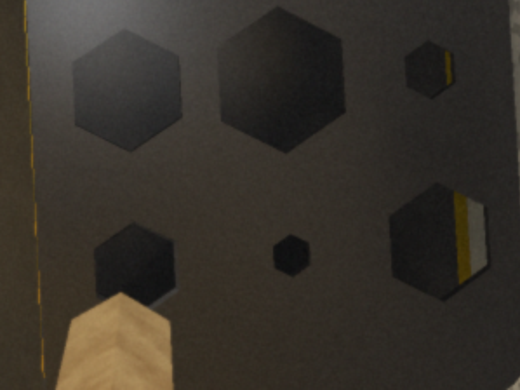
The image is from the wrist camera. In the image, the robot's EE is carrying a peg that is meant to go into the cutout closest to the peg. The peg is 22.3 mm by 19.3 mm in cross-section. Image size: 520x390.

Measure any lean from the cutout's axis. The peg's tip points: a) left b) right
b

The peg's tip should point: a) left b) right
a

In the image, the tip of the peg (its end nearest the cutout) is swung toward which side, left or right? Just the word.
right

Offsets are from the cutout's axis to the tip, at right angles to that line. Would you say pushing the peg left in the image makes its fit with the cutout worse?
Yes

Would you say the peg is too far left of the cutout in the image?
Yes

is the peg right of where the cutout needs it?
no

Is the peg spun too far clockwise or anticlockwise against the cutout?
clockwise

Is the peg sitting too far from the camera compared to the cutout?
No

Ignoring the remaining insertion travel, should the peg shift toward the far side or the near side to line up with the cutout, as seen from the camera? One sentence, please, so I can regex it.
It should shift toward the far side.

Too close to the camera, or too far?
Too close.
